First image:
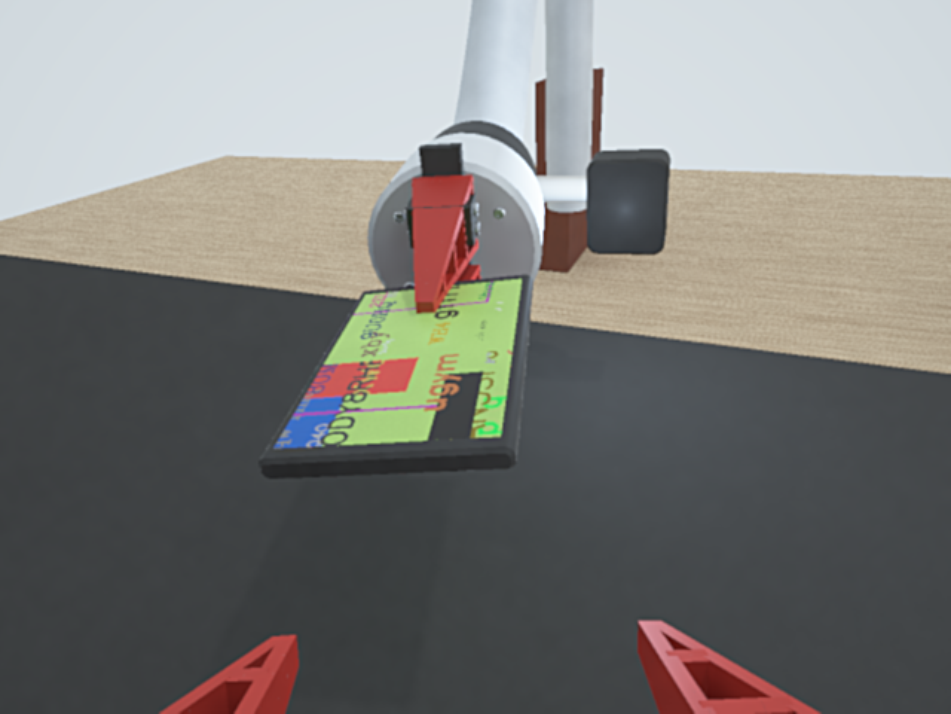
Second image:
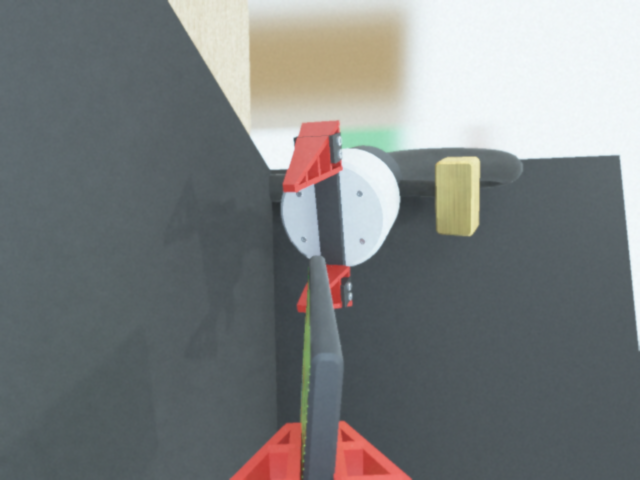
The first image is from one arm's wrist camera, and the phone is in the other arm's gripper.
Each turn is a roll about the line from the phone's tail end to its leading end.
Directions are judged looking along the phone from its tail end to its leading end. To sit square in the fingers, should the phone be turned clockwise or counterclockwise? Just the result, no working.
Counterclockwise
